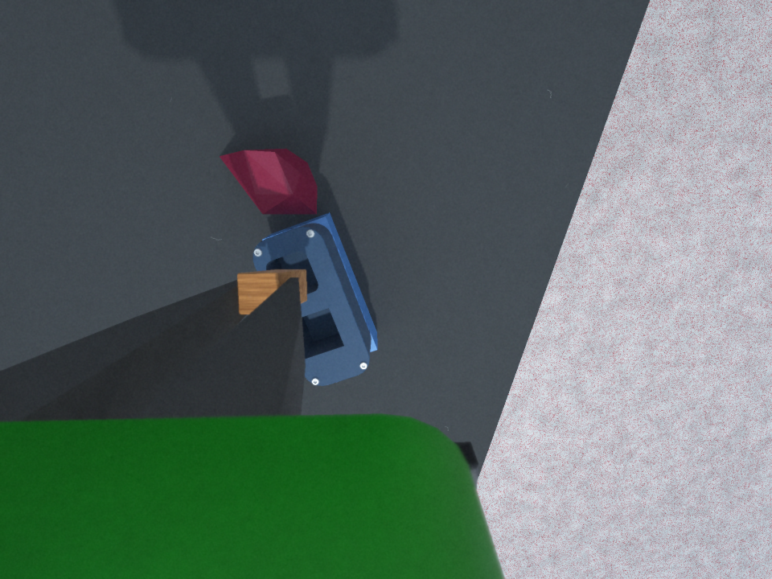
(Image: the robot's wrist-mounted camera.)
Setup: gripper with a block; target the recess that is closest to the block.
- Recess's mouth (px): (292, 276)
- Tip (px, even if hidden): (291, 285)
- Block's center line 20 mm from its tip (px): (278, 288)
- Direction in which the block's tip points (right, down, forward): [0.04, -0.09, 0.99]
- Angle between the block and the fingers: 12°
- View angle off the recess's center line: 19°
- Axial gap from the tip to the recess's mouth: 8.3 mm
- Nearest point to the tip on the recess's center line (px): (288, 279)
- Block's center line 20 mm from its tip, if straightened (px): (280, 294)
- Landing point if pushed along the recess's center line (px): (294, 281)

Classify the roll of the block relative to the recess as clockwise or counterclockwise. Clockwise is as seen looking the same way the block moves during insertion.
Clockwise

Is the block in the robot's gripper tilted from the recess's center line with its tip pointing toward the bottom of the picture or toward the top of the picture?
Down

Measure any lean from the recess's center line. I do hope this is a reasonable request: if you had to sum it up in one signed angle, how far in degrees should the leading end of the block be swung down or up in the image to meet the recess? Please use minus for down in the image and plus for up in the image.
+9°

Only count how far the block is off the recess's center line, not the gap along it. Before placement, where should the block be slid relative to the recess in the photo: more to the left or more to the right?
It should be slid more to the left.

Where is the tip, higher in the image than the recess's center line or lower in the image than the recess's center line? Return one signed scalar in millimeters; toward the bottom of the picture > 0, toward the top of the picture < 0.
+3.1

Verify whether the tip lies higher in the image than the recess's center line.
No

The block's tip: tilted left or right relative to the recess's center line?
Right
